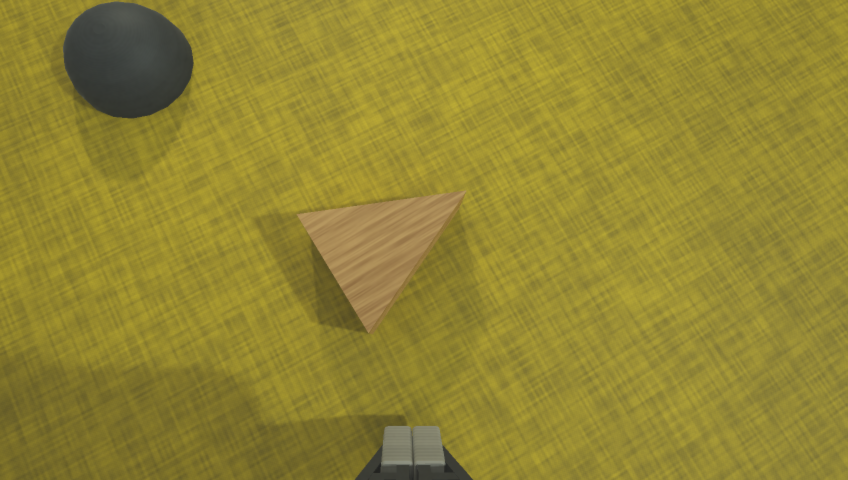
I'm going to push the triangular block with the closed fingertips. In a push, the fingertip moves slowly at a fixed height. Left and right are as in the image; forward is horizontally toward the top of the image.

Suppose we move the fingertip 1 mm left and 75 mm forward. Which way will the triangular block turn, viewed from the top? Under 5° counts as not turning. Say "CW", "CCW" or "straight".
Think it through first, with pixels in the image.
The push goes from (411, 447) to (410, 217).
In the image, it goes mostly up.
The center of mass is at (379, 250).
The push's line passes right of the center of mass.
Pushing up, right of the center of mass, turns it counterclockwise.
Answer: CCW
